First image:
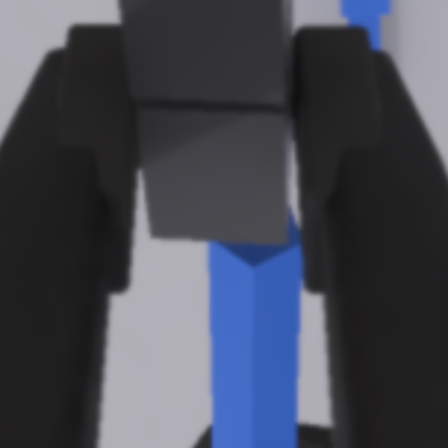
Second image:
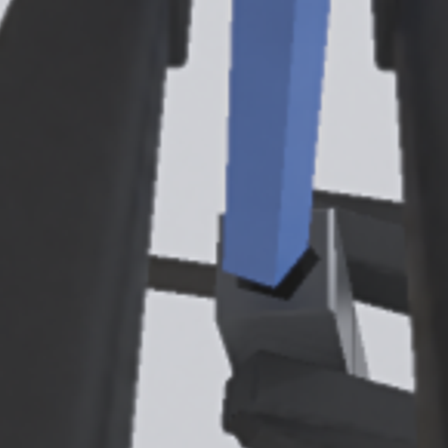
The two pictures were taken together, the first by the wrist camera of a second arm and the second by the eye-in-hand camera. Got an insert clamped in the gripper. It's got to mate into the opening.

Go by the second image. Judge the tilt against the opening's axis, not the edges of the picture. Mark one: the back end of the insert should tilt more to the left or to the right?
left
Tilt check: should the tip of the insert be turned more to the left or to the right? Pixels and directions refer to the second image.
right
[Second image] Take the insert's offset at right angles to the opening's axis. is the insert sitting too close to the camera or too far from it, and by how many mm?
too close to the camera, 2.3 mm
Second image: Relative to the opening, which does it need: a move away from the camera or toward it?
away
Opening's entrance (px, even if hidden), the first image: (223, 182)
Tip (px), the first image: (256, 227)
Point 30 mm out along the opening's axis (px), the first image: (234, 343)
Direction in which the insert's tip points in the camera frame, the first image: [0.00, -0.68, -0.74]
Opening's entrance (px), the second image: (274, 260)
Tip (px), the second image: (261, 246)
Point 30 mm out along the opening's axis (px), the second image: (230, 94)
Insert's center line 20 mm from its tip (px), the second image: (268, 131)
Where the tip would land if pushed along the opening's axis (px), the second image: (271, 284)
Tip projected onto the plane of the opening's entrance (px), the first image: (254, 181)
